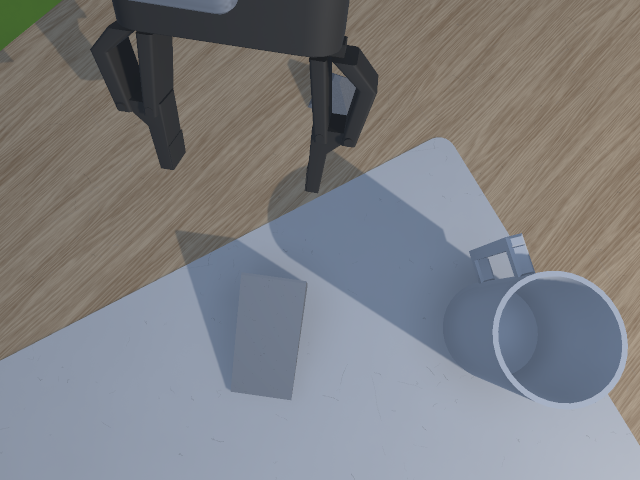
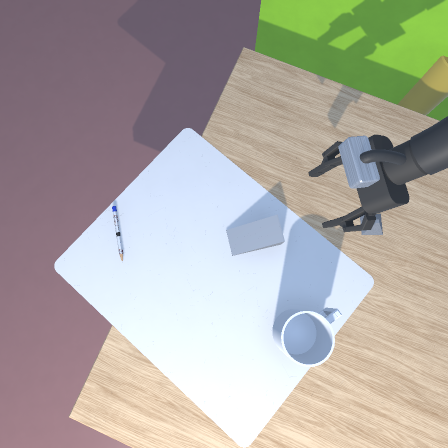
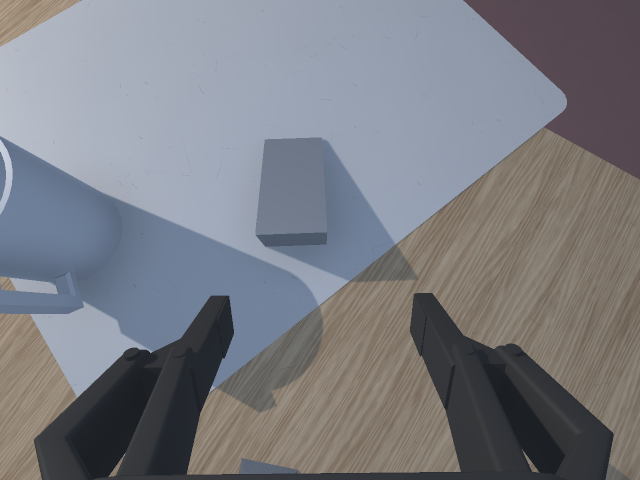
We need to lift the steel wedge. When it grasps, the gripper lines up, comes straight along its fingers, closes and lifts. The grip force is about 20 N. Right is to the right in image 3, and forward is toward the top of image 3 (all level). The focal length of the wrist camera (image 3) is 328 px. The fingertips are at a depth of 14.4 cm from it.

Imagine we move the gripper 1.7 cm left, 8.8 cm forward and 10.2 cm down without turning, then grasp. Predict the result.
It's held firmly, and lifts cleanly.

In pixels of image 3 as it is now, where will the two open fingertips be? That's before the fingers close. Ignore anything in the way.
(251, 202) and (350, 201)

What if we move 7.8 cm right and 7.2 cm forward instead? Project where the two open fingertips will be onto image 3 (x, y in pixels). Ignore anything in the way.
(401, 163) and (563, 161)

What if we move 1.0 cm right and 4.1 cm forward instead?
(258, 224) and (427, 222)

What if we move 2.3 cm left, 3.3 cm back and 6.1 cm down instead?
(218, 370) and (349, 368)

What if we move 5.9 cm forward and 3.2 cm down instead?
(252, 209) and (390, 207)
